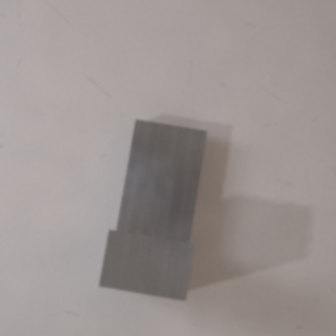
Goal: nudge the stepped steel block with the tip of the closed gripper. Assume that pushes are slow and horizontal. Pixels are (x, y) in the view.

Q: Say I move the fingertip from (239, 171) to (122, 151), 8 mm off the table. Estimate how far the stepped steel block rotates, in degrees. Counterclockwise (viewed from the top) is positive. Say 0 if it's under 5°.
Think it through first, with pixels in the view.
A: In the view, it goes mostly left.
The center of mass is at (153, 232).
The push's line passes above the center of mass.
Pushing left, above the center of mass, turns it counterclockwise.
Answer: 44
